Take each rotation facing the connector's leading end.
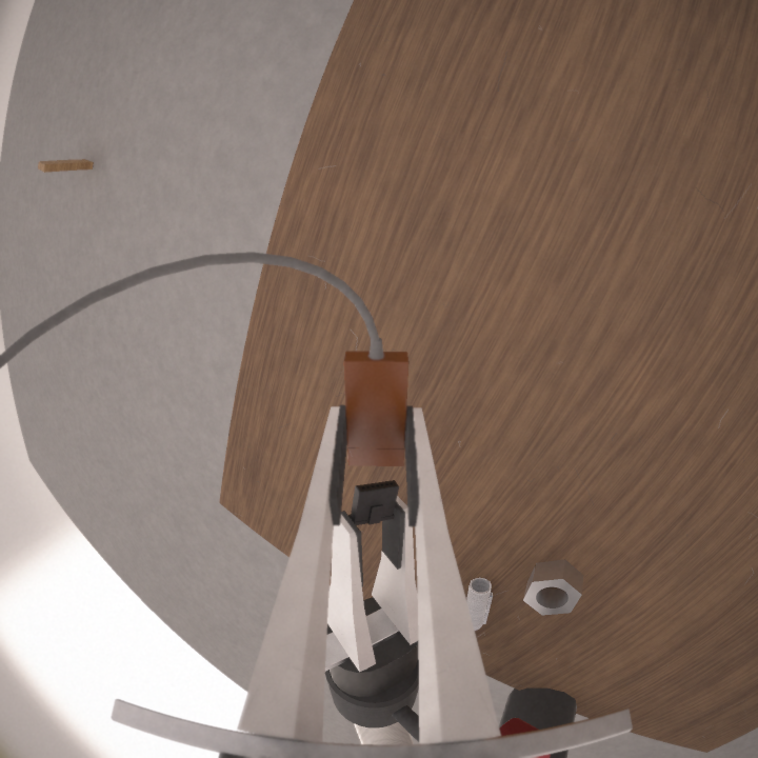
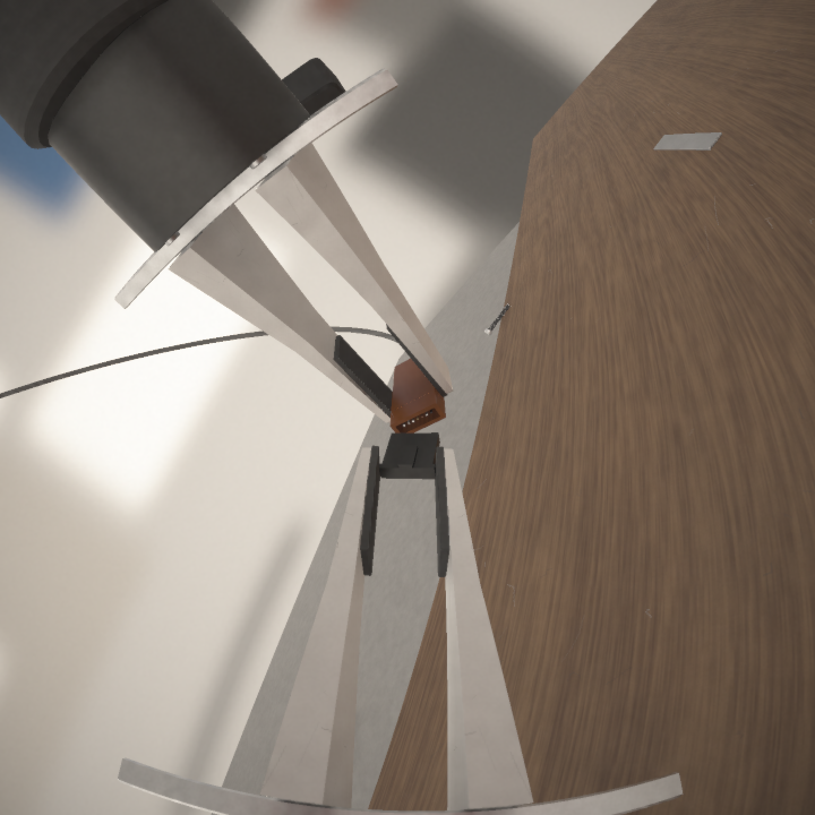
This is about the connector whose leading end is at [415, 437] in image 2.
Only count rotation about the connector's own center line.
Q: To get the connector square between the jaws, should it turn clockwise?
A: no

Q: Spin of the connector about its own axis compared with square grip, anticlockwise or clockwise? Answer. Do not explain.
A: clockwise

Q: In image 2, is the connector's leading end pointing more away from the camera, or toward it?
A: away
